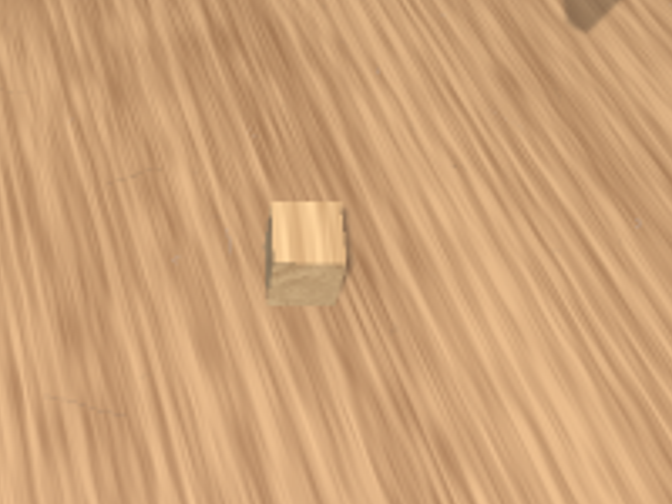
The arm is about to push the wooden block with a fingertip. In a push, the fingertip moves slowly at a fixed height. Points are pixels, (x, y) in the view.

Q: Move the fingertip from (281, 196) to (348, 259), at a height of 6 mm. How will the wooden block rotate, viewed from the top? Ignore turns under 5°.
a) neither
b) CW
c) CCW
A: b
